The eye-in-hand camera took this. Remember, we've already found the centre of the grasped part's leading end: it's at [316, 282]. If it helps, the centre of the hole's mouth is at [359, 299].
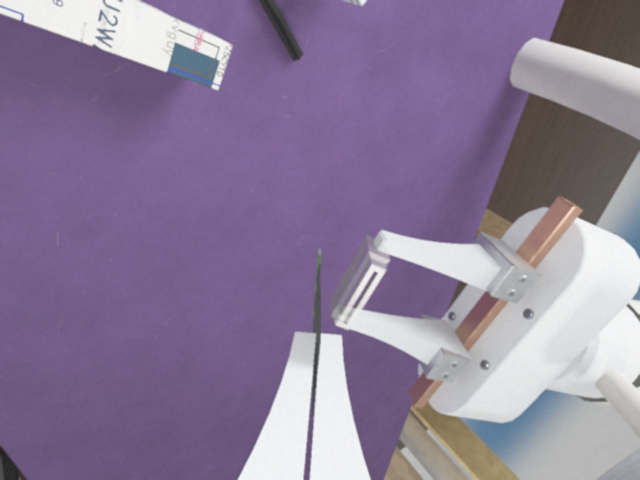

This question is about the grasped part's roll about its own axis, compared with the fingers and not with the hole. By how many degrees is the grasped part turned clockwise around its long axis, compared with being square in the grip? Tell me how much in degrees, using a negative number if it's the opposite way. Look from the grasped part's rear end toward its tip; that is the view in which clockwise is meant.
+0.5
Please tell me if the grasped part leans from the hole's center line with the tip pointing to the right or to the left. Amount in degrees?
Left, 2.6 degrees
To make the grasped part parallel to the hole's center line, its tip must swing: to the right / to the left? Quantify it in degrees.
Right, 2.6 degrees
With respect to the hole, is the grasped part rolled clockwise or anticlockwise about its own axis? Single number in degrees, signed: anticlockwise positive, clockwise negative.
+20.6
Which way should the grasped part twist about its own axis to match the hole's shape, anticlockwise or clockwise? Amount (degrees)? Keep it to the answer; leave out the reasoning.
Clockwise, 20.6 degrees
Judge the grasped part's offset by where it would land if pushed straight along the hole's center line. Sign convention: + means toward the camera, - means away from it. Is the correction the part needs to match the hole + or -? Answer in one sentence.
The correction is -.
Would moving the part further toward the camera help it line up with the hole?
No
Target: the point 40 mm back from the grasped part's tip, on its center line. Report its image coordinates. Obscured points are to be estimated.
[316, 360]
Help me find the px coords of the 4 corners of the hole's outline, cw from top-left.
[374, 271], [377, 273], [346, 324], [342, 323]
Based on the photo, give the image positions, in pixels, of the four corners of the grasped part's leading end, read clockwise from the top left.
[318, 249], [320, 249], [315, 312], [313, 311]
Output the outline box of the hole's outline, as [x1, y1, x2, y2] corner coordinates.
[342, 271, 377, 324]
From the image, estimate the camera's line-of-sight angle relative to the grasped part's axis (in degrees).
32.5 degrees
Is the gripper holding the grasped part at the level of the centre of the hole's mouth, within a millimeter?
No
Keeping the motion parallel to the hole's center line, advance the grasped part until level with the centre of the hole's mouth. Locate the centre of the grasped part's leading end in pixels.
[318, 265]
